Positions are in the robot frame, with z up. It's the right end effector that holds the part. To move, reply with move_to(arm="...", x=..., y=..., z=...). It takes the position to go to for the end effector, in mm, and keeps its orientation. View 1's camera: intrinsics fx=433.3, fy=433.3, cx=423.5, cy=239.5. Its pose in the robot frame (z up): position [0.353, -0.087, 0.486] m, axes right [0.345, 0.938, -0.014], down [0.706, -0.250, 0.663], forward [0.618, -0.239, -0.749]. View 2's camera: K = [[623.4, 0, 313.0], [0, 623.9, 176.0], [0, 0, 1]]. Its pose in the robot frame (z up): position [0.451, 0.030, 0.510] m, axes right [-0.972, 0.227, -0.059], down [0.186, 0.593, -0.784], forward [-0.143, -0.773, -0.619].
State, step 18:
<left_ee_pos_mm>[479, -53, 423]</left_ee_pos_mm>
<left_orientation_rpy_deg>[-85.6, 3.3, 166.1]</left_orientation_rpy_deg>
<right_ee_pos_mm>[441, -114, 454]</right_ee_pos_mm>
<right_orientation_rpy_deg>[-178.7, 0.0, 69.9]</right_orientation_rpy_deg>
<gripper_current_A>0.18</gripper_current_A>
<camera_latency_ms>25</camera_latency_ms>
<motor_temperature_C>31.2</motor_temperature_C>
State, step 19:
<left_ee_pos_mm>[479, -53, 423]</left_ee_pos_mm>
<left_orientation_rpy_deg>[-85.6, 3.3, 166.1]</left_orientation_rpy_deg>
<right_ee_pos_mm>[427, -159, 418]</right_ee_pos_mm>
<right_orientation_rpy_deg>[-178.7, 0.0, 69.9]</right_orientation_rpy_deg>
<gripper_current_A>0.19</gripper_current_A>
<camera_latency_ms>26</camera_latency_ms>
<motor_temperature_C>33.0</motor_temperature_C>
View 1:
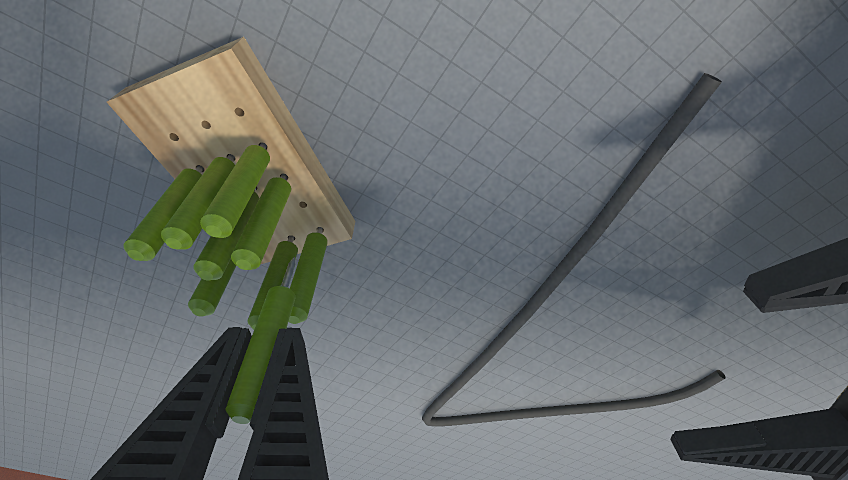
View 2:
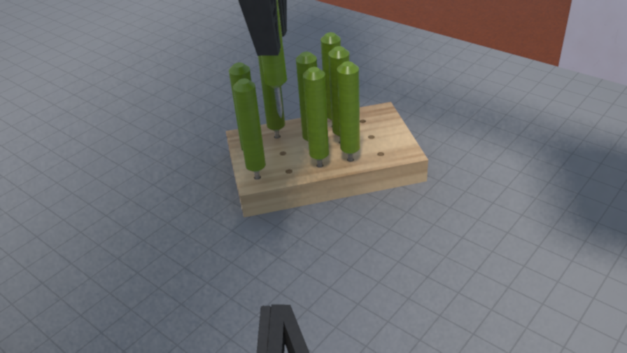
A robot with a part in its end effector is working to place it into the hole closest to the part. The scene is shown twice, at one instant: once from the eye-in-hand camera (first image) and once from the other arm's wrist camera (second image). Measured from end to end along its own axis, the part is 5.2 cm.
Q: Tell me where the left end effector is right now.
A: [479, -53, 423]
